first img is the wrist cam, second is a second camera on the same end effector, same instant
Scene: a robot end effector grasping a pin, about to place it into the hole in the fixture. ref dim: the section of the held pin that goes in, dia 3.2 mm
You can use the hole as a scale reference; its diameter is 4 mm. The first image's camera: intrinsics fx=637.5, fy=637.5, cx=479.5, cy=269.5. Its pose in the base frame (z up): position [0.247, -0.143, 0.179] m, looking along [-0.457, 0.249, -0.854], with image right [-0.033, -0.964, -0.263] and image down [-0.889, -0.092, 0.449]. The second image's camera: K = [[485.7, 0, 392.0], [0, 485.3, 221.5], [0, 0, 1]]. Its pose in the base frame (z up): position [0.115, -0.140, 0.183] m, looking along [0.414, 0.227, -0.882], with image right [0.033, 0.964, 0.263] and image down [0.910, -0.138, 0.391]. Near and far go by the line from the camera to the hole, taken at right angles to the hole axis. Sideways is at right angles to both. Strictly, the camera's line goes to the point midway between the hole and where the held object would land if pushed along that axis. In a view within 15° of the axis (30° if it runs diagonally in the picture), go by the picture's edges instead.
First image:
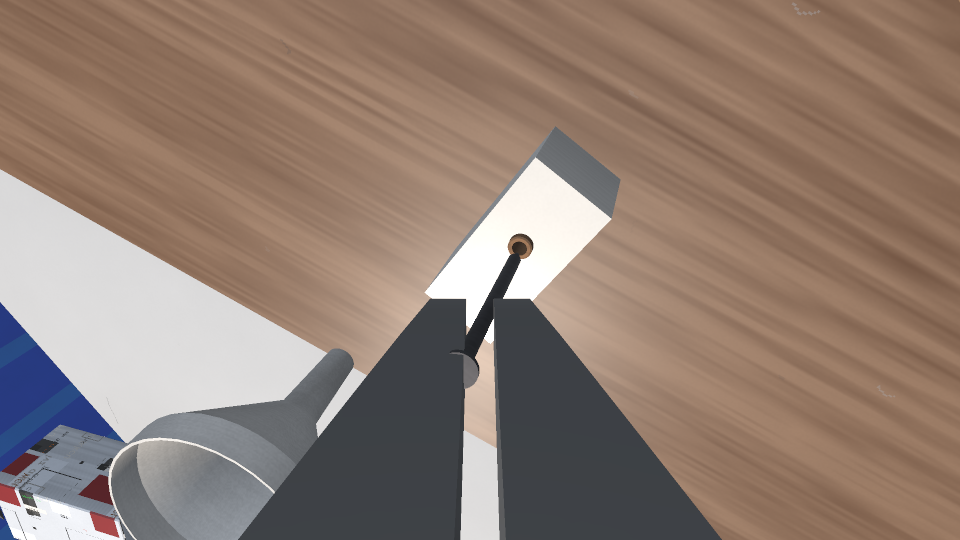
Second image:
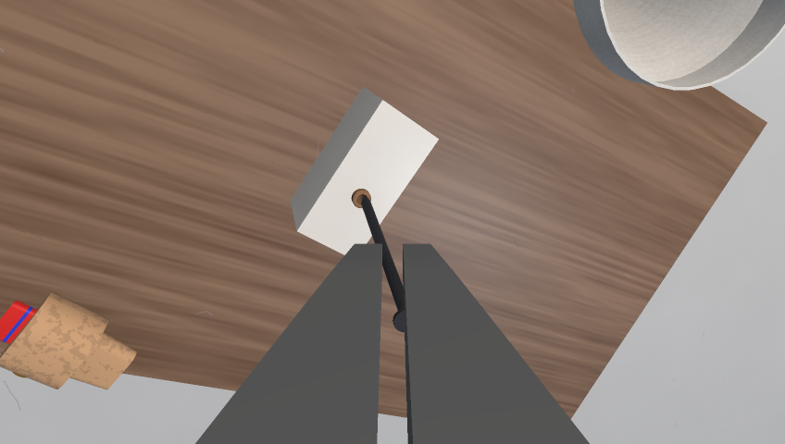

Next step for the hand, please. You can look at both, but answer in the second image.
Tilt the pin's back end 6 degrees right and 5 degrees towards the camera, pivoting on its leading end. Shift the pin 1.0 mm left and 1.1 mm away from the camera. Then guide it straight in.
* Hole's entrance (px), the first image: (519, 248)
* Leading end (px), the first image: (517, 253)
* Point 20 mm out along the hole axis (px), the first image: (501, 284)
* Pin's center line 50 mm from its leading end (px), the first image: (474, 338)
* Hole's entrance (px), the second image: (362, 199)
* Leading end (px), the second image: (363, 196)
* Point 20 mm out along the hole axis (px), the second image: (375, 223)
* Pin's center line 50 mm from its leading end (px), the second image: (396, 287)
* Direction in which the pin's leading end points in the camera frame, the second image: [-0.22, -0.50, 0.84]
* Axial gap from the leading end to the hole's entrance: 0.2 mm
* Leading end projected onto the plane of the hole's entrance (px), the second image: (363, 195)
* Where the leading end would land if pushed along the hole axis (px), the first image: (517, 253)
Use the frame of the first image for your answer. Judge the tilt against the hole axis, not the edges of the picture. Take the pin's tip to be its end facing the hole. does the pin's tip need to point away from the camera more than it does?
no
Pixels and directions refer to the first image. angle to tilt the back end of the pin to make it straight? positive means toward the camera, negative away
-7°
